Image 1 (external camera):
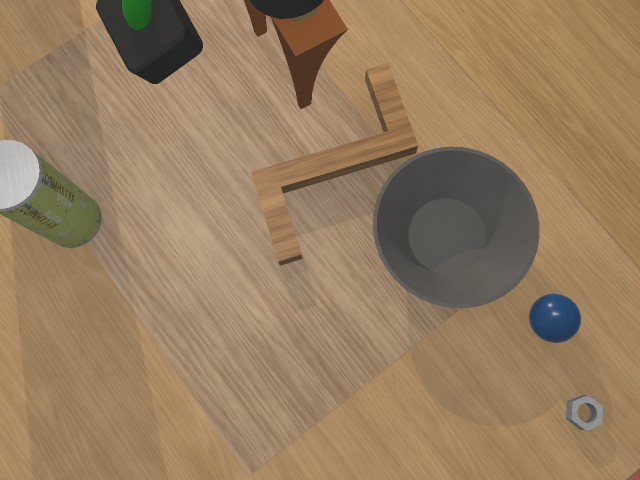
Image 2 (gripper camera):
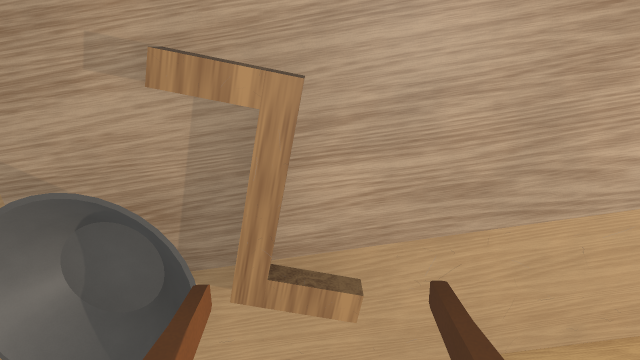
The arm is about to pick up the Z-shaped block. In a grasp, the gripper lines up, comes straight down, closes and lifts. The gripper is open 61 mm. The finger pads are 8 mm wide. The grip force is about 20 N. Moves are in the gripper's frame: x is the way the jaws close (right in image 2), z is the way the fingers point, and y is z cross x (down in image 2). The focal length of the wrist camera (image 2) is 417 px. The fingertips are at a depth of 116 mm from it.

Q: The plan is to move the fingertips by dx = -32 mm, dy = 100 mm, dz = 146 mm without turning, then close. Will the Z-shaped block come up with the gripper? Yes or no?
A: No

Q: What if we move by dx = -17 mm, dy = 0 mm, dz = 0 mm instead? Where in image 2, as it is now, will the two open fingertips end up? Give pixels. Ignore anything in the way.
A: [149, 295] and [368, 292]

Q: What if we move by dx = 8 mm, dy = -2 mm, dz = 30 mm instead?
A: [255, 237] and [431, 235]

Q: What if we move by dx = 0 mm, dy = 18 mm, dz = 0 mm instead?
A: [216, 347] and [425, 343]

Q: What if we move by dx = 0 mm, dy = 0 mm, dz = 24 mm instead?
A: [227, 253] and [411, 251]

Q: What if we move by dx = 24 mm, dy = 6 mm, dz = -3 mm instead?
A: [295, 319] and [516, 315]

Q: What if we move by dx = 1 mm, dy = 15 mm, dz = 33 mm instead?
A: [239, 277] and [406, 274]

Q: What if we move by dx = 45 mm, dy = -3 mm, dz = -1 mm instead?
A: [374, 285] and [595, 281]

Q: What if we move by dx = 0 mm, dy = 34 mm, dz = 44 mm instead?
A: [245, 306] and [395, 303]
